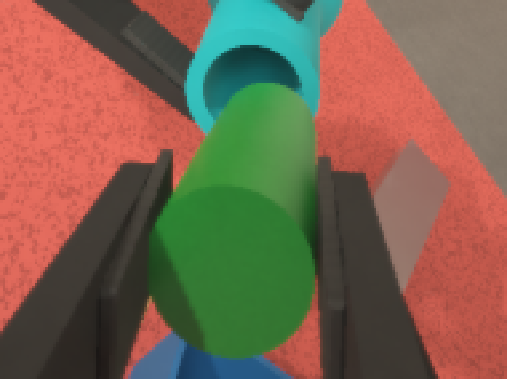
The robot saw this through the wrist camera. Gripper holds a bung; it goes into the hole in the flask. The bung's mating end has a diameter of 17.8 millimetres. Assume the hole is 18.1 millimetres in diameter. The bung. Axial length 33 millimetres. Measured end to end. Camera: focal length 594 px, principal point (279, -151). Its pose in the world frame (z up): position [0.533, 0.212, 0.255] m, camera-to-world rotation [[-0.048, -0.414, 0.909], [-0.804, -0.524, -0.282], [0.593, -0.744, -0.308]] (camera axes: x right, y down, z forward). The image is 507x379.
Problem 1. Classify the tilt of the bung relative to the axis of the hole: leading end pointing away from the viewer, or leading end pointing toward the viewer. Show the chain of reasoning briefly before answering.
If it were straight, the bung would be seen about 34° from end-on
It's seen about 27° from end-on
Its rear end leans 34 - 27 = 7° toward the viewer, so its leading end points away from the viewer
Answer: away
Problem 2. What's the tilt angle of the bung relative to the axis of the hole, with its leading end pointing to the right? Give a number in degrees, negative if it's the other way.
4
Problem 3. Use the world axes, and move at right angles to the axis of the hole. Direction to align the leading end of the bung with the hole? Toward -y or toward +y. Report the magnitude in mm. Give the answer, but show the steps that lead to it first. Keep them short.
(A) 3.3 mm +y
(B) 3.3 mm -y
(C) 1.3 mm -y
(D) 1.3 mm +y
Move to the right ≈ -3.8 mm, along [-0.16, -0.87, 0.46]
Move away from the viewer ≈ 0.0 mm, along [-0.26, -0.42, -0.87]
y: -3.8 × -0.87 + 0.0 × -0.42 = 3.3 mm
Answer: A
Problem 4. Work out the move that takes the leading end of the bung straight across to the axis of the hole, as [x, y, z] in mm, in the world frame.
[0.6, 3.3, -1.8]
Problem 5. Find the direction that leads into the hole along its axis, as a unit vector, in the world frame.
[0.95, -0.26, -0.16]
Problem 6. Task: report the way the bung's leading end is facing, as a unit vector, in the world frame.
[0.90, -0.37, -0.24]
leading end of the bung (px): (267, 130)
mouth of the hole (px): (252, 92)
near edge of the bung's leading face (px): (276, 83)
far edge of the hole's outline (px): (244, 137)
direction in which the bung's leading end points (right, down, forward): [0.11, 0.00, 0.99]
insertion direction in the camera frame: [0.07, -0.14, 0.99]
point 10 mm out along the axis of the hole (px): (245, 125)
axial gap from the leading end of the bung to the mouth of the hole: 10.0 mm
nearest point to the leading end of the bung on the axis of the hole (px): (245, 125)
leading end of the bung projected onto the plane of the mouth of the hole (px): (272, 96)
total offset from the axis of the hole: 3.8 mm
